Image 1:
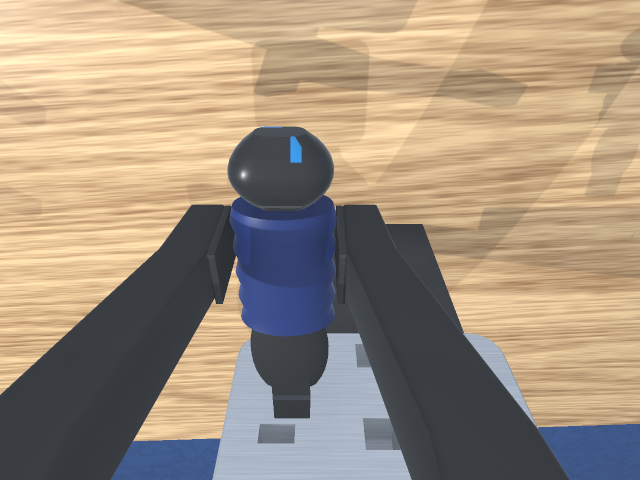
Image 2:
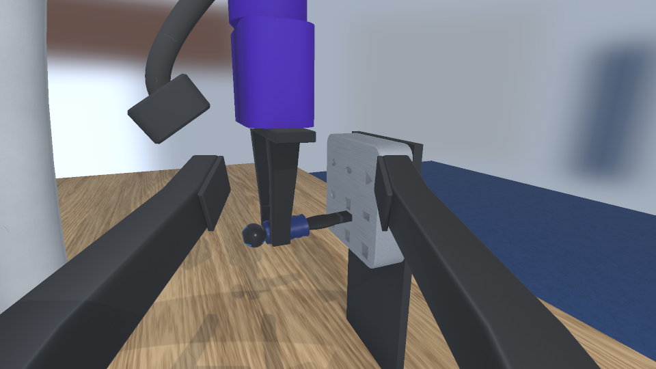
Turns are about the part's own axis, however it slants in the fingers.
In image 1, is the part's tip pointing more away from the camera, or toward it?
away
